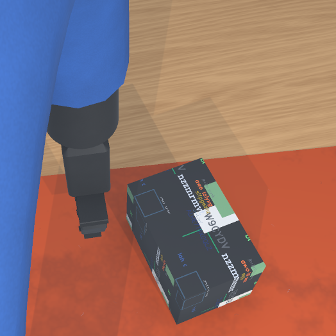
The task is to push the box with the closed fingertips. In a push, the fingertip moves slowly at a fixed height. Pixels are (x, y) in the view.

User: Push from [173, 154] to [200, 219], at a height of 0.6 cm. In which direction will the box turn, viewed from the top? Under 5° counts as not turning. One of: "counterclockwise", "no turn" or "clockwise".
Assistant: clockwise
